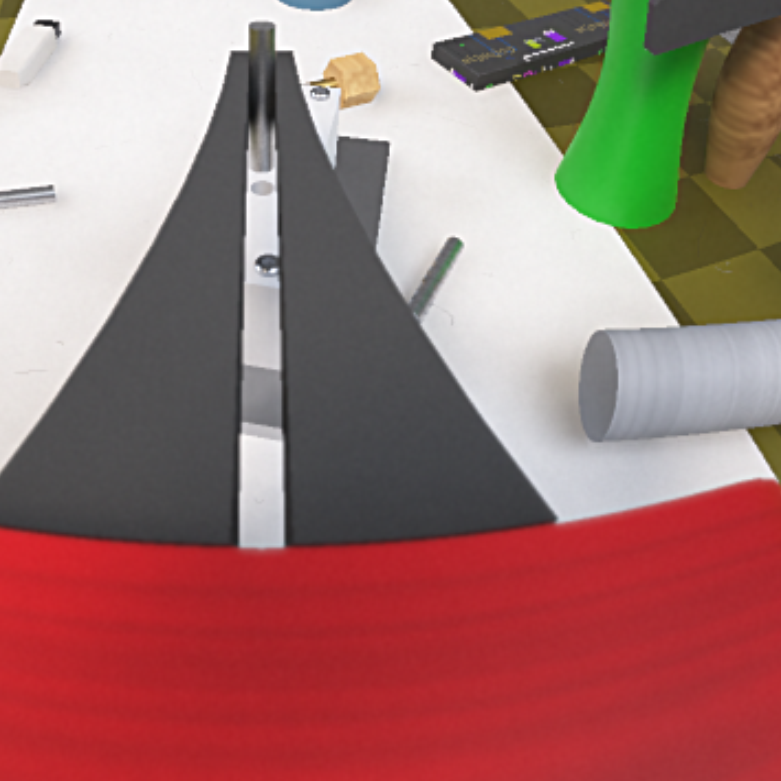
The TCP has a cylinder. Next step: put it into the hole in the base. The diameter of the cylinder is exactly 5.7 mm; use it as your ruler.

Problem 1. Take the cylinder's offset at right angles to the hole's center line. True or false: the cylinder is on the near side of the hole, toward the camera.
True
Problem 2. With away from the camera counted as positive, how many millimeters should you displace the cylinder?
11 mm
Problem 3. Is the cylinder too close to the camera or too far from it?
Too close
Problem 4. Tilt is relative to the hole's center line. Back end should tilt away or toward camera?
toward
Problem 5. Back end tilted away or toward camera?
away
